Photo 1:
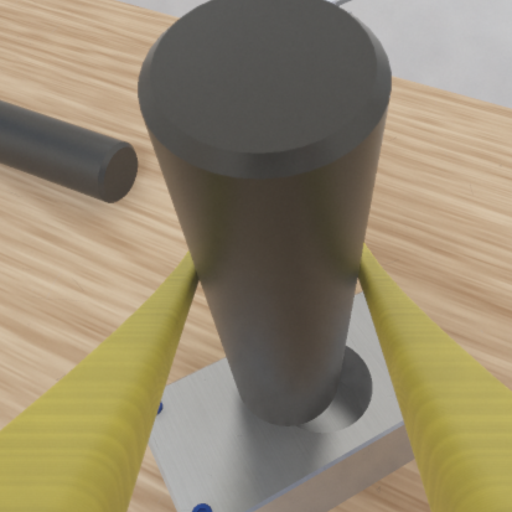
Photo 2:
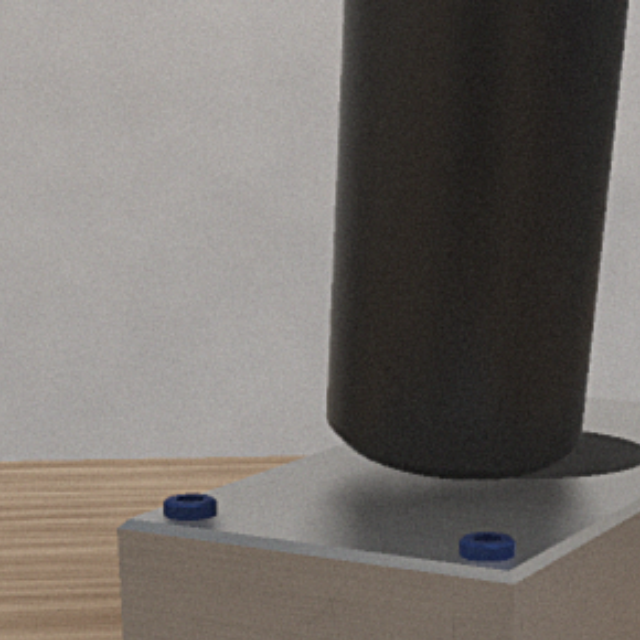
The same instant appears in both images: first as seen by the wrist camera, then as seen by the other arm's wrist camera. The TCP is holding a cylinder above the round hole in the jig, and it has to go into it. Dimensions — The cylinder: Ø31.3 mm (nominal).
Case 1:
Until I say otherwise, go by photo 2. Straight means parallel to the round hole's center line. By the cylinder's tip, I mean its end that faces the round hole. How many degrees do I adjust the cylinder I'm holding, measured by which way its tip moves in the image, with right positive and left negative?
4°

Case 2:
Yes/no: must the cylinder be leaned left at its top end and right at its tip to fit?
yes

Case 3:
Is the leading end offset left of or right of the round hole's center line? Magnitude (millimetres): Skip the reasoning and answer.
9.0 mm left

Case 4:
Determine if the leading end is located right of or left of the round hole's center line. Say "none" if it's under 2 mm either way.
Left

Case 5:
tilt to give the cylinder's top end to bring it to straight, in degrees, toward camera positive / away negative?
-9°

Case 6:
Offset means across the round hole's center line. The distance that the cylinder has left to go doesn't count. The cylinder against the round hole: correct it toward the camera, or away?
away

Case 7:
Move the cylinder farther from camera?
Yes

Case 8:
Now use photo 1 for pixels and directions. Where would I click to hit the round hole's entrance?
[320, 383]

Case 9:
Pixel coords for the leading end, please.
[287, 375]

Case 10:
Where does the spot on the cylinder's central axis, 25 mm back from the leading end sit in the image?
[285, 347]

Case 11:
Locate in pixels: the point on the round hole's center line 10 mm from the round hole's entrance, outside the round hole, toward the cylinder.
[322, 367]

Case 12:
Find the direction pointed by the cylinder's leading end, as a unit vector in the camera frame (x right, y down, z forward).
[0.04, 0.48, 0.88]

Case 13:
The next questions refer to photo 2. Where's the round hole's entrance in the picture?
[525, 451]

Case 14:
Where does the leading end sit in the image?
[453, 438]

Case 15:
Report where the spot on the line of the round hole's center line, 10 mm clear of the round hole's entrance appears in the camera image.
[527, 372]

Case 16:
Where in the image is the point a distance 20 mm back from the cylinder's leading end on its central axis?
[465, 279]

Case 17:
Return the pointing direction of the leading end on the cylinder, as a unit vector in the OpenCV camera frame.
[-0.10, 0.89, 0.45]

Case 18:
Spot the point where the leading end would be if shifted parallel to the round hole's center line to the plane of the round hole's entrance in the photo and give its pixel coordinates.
[453, 458]

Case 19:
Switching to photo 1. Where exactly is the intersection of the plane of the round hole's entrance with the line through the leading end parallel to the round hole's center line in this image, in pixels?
[287, 379]

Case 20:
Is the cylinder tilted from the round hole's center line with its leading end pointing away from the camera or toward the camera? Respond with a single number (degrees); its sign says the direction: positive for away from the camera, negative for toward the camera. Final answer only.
10
